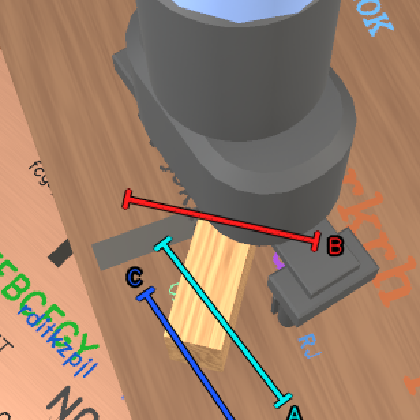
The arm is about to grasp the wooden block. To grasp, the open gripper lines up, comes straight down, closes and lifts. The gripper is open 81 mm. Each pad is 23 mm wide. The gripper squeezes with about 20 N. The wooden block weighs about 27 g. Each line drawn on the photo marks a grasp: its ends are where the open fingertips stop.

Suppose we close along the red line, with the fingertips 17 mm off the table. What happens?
It's held firmly, and lifts cleanly.
